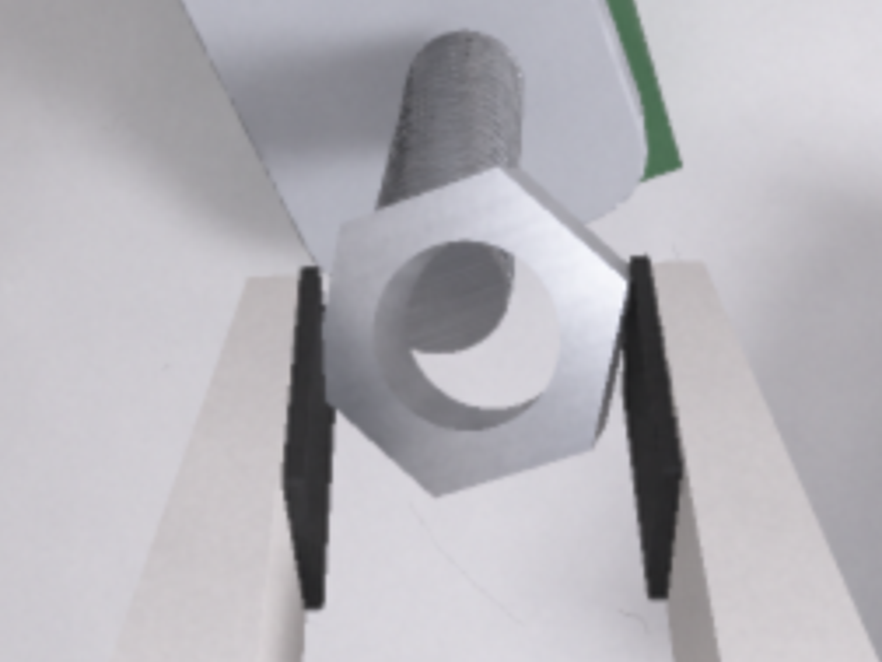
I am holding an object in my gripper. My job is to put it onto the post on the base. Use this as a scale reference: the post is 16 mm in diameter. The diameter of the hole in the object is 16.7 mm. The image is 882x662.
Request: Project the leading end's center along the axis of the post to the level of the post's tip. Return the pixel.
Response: (495, 273)
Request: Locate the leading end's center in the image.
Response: (491, 322)
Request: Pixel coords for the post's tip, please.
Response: (435, 292)
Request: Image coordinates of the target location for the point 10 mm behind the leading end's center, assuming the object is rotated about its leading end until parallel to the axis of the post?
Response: (486, 377)
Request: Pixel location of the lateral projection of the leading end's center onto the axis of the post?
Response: (428, 341)
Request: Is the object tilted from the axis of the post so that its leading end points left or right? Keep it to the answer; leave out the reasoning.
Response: right
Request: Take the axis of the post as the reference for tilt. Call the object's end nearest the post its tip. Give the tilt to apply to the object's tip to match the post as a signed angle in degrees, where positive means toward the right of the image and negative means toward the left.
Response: -10°
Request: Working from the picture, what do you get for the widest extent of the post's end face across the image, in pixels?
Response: 141
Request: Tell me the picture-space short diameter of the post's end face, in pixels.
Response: 124
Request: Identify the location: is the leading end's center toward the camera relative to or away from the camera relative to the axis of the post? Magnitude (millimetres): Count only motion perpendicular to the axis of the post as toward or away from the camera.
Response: 3 mm toward
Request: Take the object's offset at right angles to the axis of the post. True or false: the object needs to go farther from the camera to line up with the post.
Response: True
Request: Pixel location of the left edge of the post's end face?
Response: (365, 284)
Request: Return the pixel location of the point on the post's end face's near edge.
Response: (441, 228)
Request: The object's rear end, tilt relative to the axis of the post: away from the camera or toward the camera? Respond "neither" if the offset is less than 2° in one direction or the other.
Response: toward
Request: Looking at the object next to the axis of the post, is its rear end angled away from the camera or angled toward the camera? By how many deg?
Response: 23° toward
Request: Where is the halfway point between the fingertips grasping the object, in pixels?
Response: (476, 327)
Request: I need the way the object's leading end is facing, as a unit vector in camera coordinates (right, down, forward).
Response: [0.20, -0.18, 0.96]
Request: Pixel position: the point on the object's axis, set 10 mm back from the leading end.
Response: (472, 332)
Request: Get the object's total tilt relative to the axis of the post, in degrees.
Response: 25
